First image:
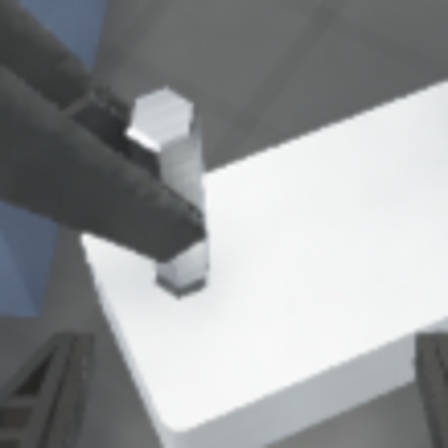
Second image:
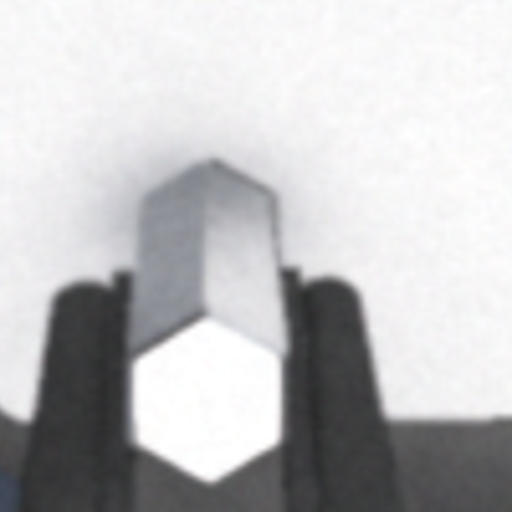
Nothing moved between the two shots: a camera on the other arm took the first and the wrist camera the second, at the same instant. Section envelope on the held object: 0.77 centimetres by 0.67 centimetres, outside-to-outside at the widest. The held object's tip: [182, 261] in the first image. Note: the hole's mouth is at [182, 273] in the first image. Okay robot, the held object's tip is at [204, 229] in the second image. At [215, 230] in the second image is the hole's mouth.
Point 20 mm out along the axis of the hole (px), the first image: [171, 195]
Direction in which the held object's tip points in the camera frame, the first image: [0.00, 0.39, 0.92]
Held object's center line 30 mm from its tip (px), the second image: [207, 371]
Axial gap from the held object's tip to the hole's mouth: 2.0 mm
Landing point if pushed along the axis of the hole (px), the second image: [205, 222]
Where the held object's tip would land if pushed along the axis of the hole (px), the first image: [183, 268]

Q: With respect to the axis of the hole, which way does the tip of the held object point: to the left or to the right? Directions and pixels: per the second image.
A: Left

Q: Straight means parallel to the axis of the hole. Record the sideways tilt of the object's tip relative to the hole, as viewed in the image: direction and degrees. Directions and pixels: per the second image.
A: Left, 2.1°

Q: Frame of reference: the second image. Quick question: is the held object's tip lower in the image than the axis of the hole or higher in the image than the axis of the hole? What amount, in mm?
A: Higher, 0.5 mm
